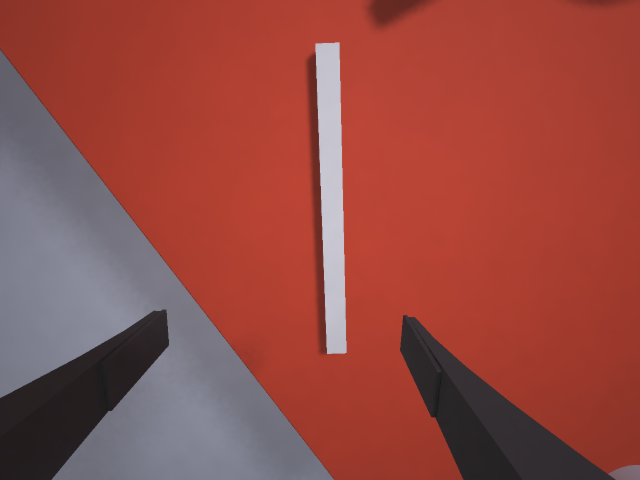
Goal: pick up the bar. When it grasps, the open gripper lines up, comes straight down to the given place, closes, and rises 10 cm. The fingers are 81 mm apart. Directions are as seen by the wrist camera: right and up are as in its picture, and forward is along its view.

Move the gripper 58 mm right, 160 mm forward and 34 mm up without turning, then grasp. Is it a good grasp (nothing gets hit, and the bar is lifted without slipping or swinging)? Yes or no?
No

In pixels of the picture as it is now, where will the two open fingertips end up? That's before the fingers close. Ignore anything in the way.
(326, 235) and (420, 238)

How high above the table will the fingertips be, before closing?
11 mm
